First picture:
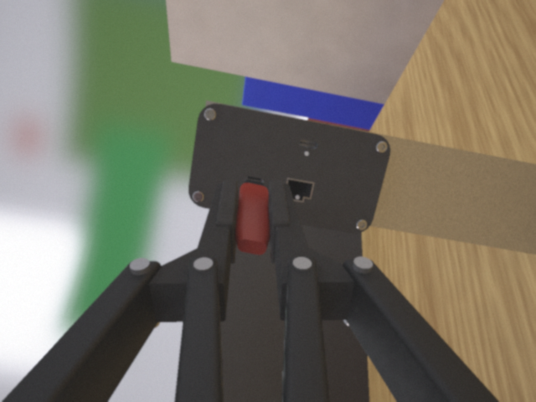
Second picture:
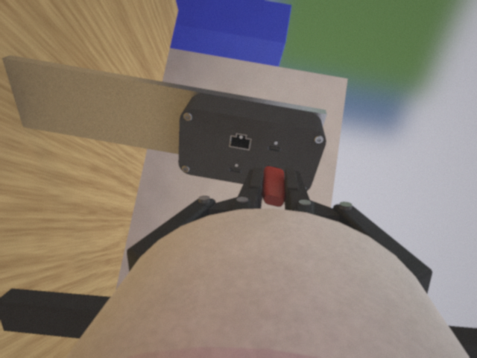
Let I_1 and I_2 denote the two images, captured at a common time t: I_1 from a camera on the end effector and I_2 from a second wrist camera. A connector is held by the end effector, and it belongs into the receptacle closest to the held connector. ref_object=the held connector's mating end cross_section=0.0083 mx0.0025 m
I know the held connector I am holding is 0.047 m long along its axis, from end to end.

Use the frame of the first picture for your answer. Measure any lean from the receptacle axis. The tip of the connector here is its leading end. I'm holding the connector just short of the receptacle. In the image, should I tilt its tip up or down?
Down
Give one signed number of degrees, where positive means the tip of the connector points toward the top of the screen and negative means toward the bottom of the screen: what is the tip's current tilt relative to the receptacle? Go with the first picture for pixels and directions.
15
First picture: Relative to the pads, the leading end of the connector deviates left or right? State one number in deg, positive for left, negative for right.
-1
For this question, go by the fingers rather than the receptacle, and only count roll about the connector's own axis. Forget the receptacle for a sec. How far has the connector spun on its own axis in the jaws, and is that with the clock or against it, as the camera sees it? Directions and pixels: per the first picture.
13 degrees with the clock
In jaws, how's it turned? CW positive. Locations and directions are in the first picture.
+13°
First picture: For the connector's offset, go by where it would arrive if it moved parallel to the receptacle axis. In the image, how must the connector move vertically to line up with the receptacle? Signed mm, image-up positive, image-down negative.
-2.2 mm
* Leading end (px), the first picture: (254, 183)
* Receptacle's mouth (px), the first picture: (254, 180)
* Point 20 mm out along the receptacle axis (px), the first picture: (253, 188)
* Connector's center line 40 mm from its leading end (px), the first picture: (252, 235)
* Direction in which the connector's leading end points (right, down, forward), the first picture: [-0.02, -0.47, 0.88]
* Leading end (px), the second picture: (273, 168)
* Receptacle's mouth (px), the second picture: (274, 148)
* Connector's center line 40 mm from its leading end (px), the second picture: (273, 195)
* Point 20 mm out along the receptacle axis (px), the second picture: (274, 165)
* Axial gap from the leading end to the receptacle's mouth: 19.5 mm
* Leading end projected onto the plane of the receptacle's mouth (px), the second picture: (274, 151)
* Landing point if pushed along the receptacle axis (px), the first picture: (254, 176)
